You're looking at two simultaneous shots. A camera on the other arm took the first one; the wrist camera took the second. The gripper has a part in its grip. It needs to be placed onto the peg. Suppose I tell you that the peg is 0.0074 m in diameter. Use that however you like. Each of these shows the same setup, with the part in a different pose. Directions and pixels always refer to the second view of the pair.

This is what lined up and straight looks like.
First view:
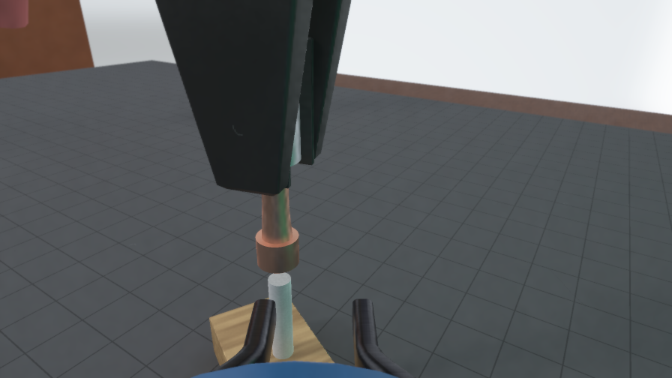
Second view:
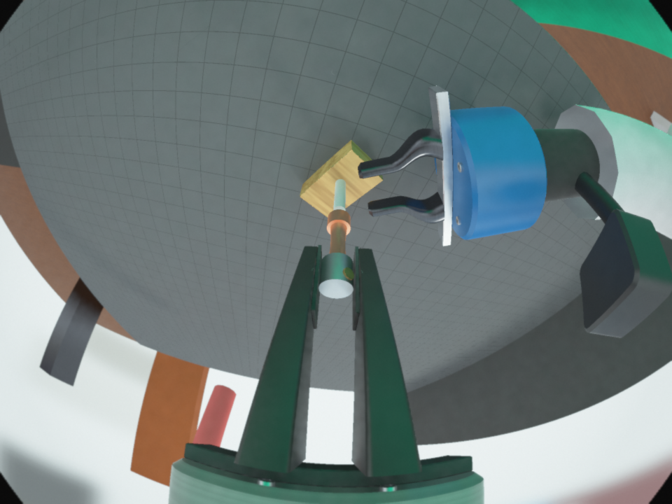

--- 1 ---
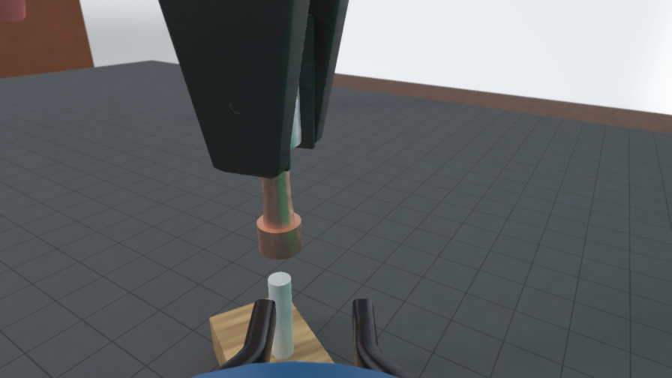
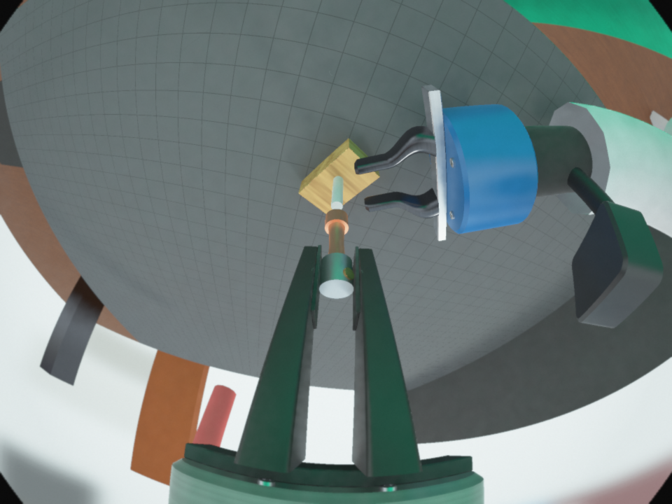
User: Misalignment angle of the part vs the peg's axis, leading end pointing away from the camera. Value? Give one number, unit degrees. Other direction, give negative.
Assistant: -1
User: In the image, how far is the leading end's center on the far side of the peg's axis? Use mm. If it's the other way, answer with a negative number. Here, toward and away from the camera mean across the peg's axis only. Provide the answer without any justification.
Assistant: -1.2
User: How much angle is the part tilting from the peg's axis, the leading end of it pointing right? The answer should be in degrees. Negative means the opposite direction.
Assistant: -2
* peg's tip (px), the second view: (336, 206)
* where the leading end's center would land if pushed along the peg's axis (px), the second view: (337, 204)
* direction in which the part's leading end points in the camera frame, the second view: [0.00, -0.75, 0.67]
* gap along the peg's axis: 12.4 mm

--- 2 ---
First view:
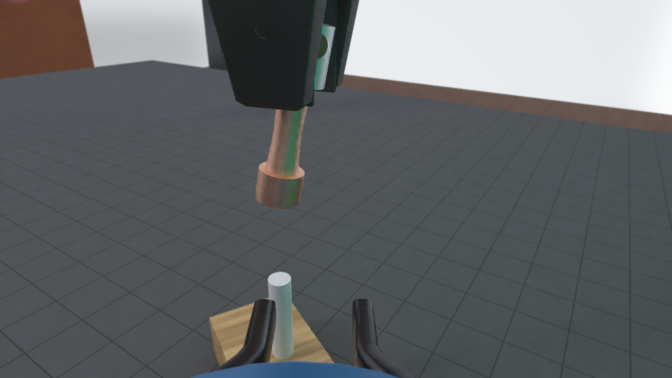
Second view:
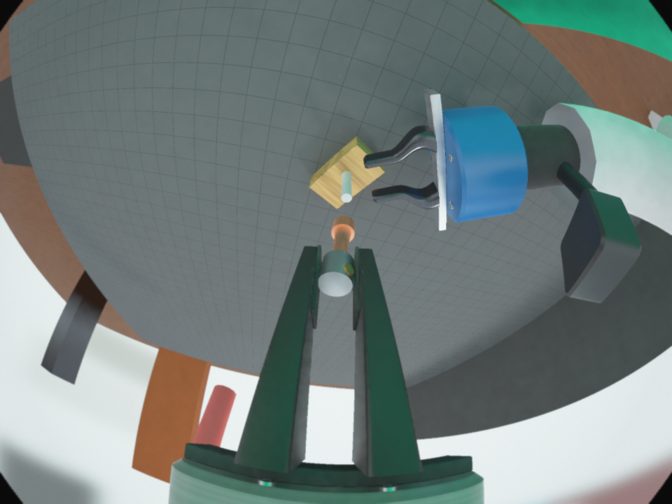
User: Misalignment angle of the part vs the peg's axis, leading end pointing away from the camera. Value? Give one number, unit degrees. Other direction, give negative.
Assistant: 9
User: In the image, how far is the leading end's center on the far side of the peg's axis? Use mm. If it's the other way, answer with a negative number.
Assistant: -0.1
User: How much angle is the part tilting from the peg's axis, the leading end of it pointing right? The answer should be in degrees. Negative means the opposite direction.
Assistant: 4
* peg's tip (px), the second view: (346, 198)
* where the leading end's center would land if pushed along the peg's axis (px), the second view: (344, 197)
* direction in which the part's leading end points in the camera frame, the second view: [0.11, -0.61, 0.78]
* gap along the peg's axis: 28.2 mm

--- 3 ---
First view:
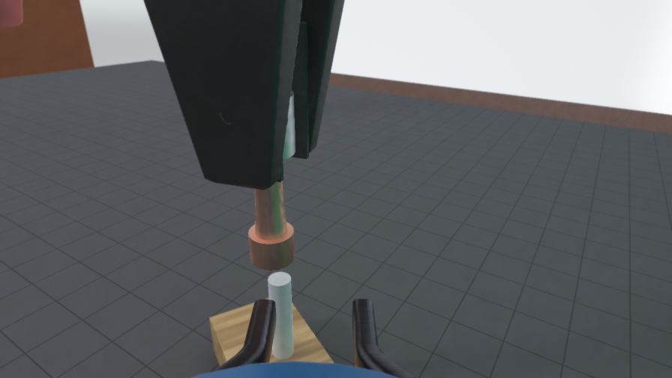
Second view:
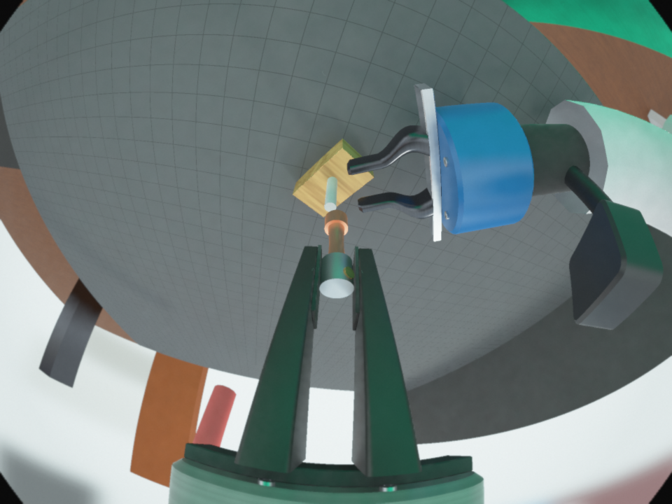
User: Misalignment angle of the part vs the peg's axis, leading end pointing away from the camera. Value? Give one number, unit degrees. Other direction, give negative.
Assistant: 1
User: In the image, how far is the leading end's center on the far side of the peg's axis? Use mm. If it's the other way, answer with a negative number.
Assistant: -0.3
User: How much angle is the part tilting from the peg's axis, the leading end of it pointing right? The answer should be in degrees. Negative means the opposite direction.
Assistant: -2
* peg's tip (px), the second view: (330, 207)
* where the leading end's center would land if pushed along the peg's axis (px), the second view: (336, 207)
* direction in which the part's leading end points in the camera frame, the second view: [0.00, -0.73, 0.69]
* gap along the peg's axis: 10.8 mm
